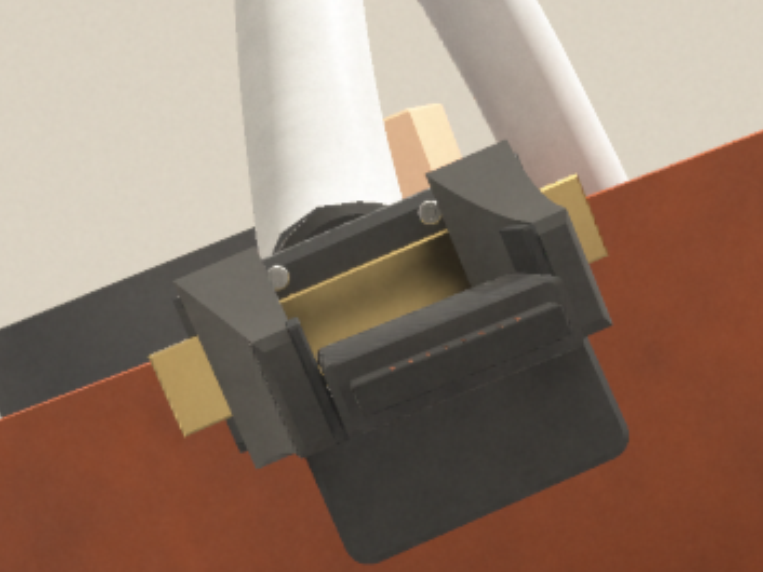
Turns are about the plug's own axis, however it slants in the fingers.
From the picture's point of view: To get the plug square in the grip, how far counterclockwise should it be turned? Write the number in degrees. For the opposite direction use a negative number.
2
